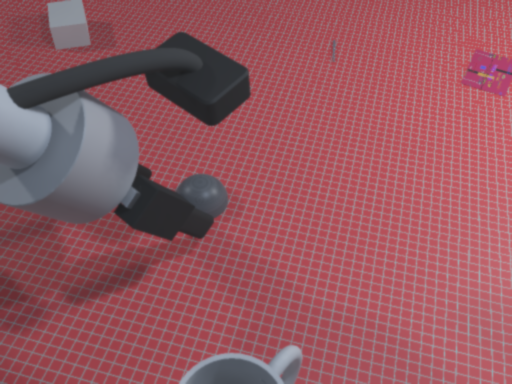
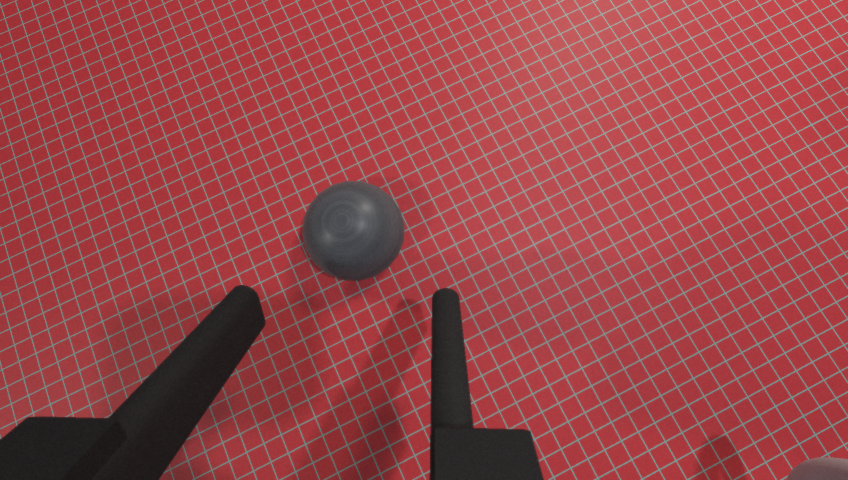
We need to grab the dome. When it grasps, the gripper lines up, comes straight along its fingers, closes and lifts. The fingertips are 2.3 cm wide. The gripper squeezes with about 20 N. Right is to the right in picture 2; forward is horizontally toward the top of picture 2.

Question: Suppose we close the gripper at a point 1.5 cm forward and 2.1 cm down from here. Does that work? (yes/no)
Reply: no
